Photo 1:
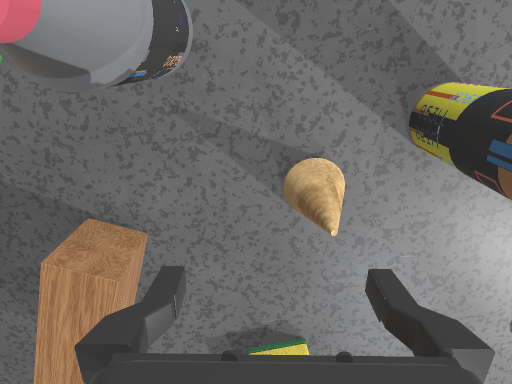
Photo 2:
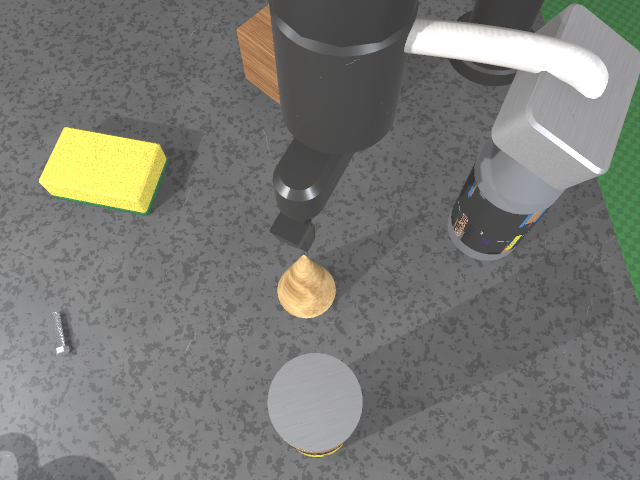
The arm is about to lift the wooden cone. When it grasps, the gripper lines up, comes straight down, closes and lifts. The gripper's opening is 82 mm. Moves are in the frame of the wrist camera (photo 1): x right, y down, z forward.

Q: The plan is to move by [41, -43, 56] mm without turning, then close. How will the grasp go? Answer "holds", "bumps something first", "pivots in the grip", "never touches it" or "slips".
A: never touches it

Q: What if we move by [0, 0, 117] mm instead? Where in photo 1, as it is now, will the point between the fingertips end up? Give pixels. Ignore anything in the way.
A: [267, 240]

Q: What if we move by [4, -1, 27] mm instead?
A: [281, 263]

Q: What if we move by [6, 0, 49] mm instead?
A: [281, 257]

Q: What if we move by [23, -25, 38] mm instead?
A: [312, 216]
